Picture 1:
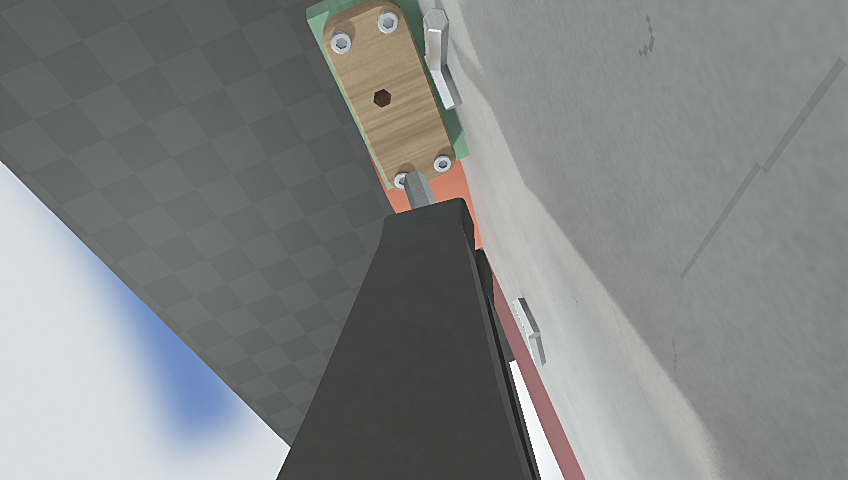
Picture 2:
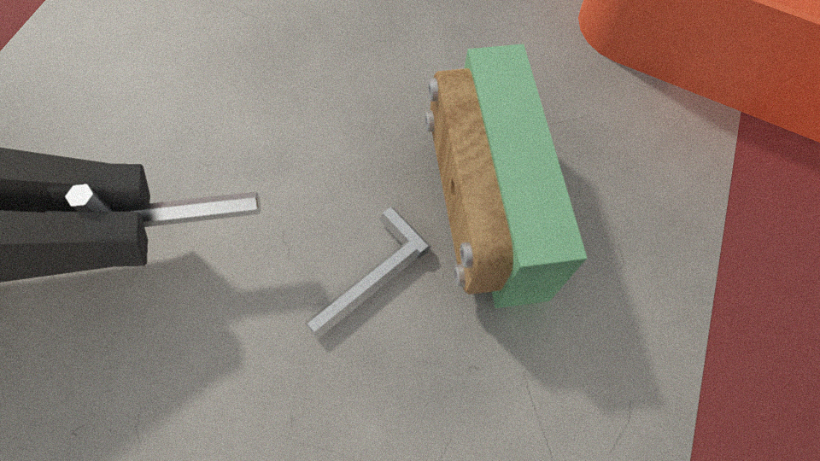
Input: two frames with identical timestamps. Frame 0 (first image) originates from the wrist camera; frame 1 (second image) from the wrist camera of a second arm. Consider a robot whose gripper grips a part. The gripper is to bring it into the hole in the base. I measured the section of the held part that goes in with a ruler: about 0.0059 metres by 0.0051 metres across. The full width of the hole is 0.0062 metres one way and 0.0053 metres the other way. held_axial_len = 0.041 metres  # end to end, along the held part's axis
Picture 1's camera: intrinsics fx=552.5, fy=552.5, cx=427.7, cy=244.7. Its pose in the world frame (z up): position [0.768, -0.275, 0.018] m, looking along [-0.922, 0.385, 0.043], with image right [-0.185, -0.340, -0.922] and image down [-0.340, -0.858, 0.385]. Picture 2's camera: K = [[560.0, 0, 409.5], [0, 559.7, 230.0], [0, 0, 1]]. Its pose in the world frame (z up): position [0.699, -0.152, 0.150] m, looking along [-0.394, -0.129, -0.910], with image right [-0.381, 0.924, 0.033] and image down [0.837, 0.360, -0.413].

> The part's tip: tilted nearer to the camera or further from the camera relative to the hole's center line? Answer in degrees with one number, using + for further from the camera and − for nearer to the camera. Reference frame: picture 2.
0
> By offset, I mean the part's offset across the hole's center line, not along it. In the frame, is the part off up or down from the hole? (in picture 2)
up
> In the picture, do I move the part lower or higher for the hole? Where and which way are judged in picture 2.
Move it lower in the picture.
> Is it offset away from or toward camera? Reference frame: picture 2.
Away
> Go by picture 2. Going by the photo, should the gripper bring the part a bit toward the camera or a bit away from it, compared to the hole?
A bit toward the camera, 1.3 mm.
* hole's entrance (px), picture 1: (382, 98)
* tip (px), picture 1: (414, 180)
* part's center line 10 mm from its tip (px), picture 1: (422, 200)
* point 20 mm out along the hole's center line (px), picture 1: (391, 123)
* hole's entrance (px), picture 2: (453, 189)
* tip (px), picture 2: (259, 202)
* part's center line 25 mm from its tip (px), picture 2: (159, 214)
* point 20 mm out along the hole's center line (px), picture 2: (377, 197)
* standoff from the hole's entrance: 50.3 mm
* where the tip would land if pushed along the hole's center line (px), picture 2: (451, 181)
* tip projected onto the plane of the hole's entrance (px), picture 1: (385, 105)
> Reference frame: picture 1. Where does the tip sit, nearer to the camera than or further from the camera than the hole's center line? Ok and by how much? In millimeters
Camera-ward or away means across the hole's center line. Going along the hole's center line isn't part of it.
further, 2.5 mm
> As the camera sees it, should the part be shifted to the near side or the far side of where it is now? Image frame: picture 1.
the near side
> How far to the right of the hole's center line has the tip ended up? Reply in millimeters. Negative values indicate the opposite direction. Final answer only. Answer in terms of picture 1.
0.2
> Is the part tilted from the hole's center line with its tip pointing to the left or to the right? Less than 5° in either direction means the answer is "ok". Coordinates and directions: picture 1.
ok
